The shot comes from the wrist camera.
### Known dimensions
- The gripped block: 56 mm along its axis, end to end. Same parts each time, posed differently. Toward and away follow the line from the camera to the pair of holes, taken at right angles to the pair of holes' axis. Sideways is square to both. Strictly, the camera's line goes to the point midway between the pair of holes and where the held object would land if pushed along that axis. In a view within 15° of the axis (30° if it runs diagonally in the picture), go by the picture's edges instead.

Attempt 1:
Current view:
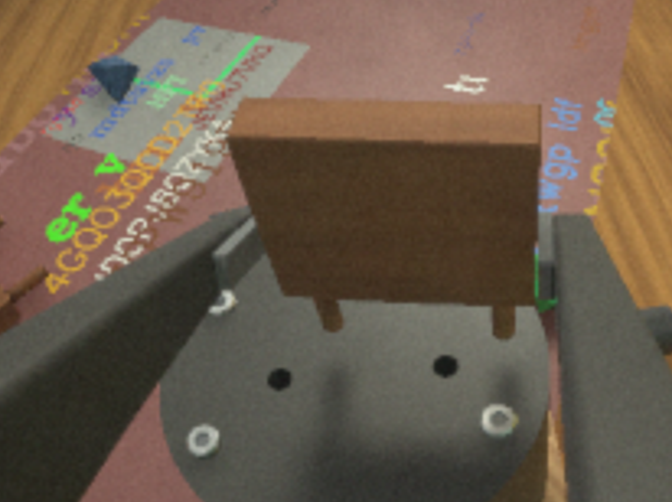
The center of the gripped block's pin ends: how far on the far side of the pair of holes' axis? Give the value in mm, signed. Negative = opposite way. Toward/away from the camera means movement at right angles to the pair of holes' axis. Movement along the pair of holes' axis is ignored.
+3.0

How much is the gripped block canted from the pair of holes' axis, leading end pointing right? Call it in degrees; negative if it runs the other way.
0

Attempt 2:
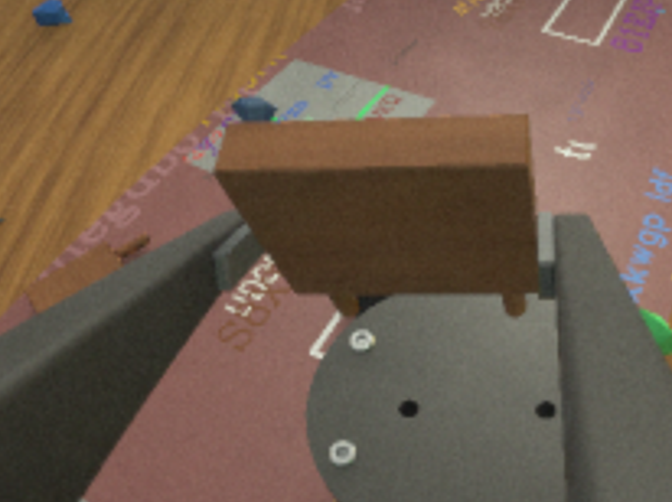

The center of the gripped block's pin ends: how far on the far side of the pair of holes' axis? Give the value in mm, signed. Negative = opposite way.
-1.3

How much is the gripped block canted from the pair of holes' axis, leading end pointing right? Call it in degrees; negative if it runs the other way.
+5

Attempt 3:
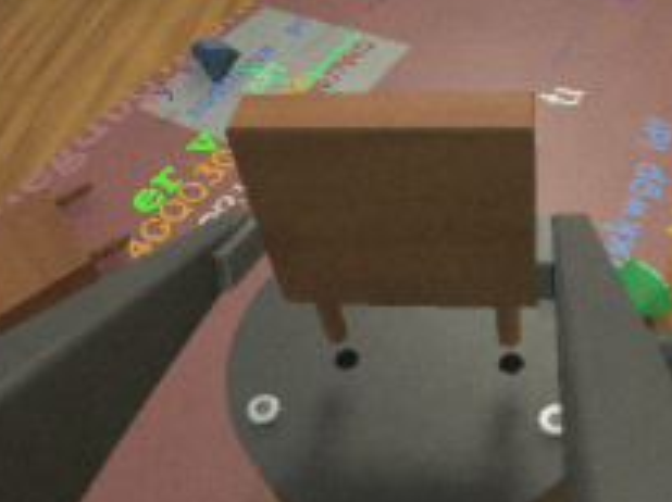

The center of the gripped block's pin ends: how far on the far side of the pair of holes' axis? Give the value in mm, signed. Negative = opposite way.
0.0

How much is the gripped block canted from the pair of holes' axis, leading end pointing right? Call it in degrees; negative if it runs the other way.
0

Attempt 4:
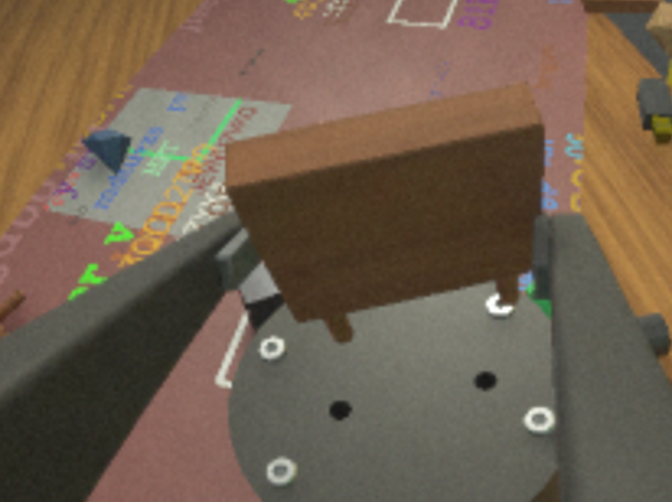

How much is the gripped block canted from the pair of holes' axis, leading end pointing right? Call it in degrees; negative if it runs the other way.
+2

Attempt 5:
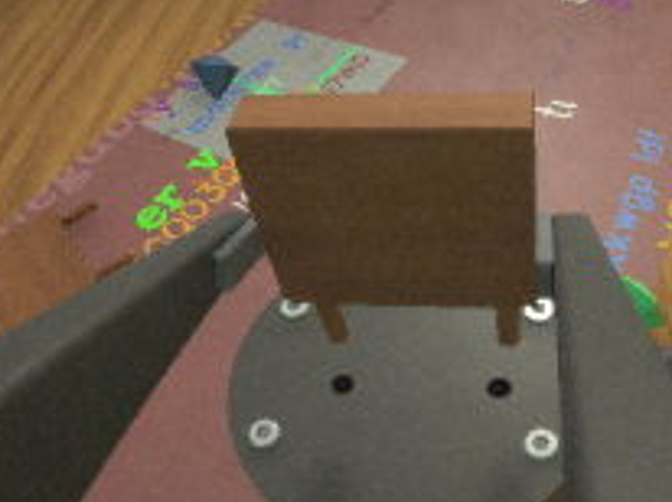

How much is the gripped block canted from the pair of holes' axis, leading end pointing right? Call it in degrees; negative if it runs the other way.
-1

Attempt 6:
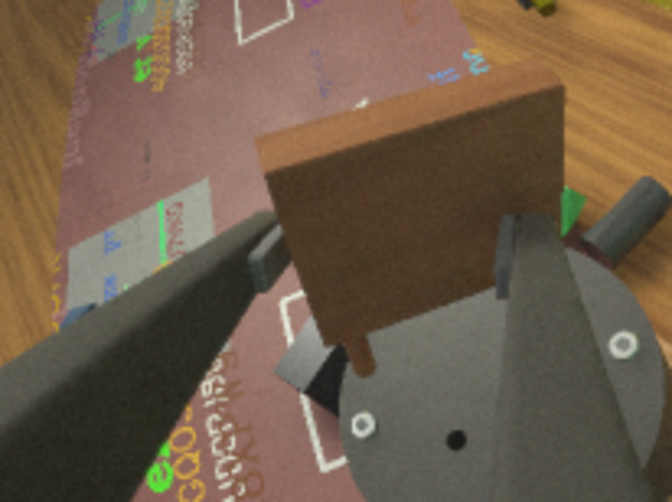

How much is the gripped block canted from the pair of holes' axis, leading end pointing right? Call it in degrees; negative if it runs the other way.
-15

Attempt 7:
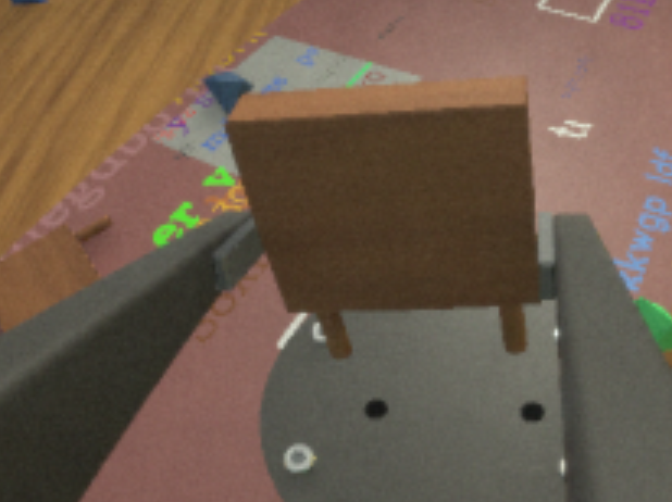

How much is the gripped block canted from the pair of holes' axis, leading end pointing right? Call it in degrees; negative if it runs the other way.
+1

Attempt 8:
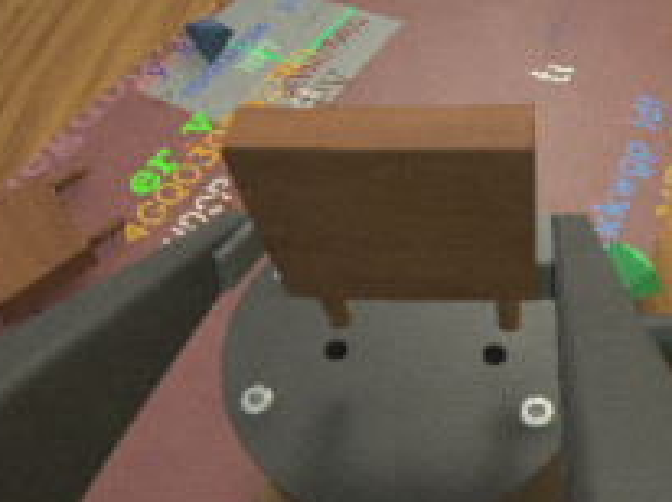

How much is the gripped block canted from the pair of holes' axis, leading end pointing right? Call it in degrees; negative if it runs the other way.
+1
